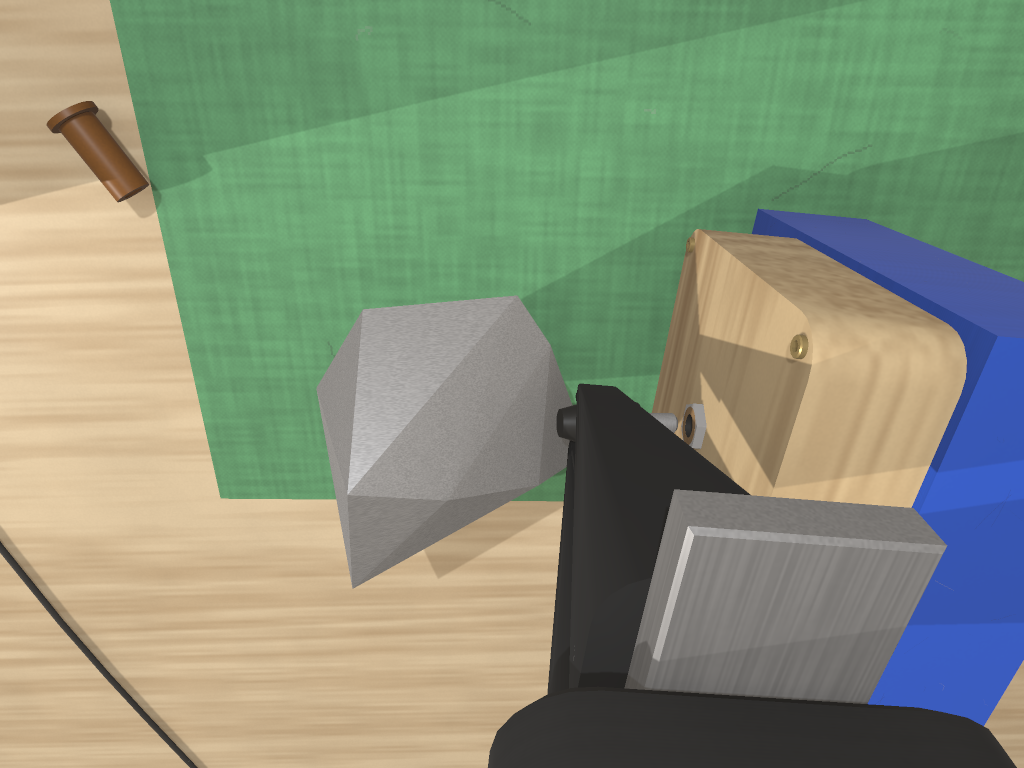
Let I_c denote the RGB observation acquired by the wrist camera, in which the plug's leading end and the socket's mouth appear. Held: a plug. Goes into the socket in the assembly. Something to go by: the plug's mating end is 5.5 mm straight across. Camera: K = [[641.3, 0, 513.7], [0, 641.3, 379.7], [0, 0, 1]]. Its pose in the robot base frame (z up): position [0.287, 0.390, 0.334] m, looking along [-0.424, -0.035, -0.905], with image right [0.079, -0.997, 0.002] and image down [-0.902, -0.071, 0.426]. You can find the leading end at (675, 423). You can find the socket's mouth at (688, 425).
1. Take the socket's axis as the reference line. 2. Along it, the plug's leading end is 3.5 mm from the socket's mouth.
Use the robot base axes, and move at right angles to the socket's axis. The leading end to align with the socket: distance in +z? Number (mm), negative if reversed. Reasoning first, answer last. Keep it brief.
Move down in the image ≈ 0.3 mm, along [-0.88, 0.01, 0.47]
Move away from the camera ≈ -0.7 mm, along [-0.47, 0.01, -0.88]
z: 0.3 × 0.47 + -0.7 × -0.88 = 0.8 mm
Final answer: +0.8
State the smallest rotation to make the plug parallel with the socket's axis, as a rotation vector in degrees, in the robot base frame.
[-9, 0, 0]
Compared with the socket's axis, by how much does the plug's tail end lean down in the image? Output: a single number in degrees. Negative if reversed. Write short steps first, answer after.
Leading end at (675, 423)
30 mm back along its center line: (565, 423)
If it were straight, that would be at (562, 414)
The difference has a component of 8.4 px down in the image
At about 3.85 px/mm, that's 8.4 / 3.85 = 2.2 mm
Its tail end leans asin(2.2 / 30) = 4° that way, so its leading end points up in the image
Final answer: +4
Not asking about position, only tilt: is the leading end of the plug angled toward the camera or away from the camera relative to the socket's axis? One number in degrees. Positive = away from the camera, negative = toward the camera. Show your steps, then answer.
If it were straight, the plug would be seen about 73° from end-on
It's seen about 65° from end-on
Its tail end leans 73 - 65 = 8° toward the camera, so its leading end points away from the camera
Final answer: +8
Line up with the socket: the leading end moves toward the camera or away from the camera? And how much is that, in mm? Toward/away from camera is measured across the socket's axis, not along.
Toward, 0.7 mm
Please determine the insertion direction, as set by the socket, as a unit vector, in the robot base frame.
[-0.02, -1.00, 0.00]
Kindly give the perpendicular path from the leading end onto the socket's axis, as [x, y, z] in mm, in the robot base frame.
[0.0, 0.0, 0.7]
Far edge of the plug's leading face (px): (671, 423)
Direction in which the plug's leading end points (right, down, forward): [0.98, 0.02, 0.19]
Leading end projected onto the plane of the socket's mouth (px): (688, 424)
